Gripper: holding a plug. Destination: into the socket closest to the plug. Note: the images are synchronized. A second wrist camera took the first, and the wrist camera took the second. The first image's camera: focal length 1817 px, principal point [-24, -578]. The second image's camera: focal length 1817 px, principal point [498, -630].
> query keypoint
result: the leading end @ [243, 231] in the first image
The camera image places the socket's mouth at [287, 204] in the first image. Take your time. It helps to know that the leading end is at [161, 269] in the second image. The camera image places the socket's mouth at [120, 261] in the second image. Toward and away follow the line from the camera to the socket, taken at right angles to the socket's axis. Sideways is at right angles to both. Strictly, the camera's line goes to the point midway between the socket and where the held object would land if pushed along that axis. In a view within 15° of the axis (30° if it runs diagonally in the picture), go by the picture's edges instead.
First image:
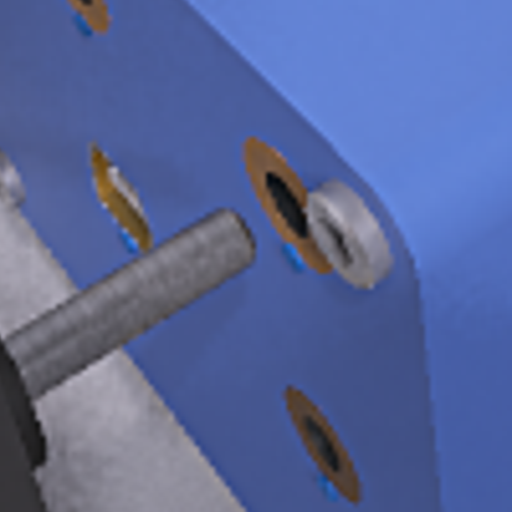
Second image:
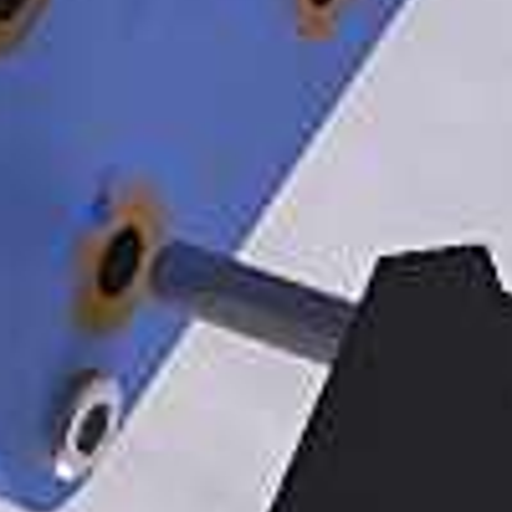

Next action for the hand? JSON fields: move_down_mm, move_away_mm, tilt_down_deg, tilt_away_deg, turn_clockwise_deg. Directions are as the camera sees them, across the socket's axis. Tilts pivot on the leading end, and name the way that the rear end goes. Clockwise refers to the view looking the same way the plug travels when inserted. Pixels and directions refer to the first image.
{"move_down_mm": 0.1, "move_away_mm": -0.5, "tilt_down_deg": 1, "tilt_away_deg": -1, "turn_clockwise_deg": 0}
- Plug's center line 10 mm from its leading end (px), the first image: [114, 310]
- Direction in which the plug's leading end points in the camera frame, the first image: [0.87, -0.35, 0.35]
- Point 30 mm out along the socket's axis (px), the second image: [508, 417]
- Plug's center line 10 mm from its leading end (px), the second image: [286, 314]
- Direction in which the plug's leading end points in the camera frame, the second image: [-0.89, -0.06, 0.46]
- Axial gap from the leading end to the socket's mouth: 0.003 m
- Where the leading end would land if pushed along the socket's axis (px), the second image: [122, 254]
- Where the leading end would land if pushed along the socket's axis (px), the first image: [284, 204]
